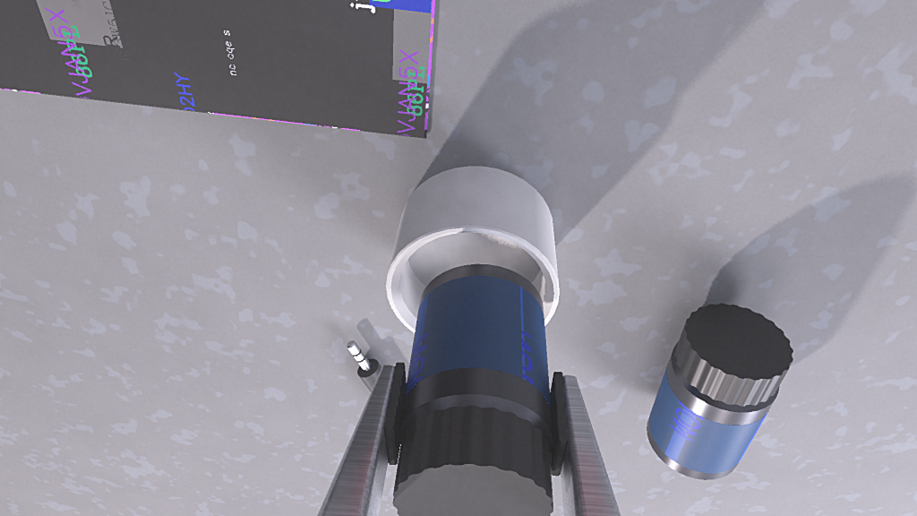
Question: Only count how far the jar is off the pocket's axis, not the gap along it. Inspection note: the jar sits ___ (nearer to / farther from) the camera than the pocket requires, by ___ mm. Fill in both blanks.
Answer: Farther from, 0.8 mm
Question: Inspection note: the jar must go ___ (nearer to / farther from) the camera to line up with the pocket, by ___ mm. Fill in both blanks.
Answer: Nearer to, 0.8 mm
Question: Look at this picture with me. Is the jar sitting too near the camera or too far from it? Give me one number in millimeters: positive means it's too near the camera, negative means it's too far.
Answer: -0.8 mm
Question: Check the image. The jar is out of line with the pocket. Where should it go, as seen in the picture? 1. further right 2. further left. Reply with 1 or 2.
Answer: 2
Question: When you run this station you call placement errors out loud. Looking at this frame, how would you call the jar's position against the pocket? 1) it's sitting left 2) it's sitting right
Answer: 2
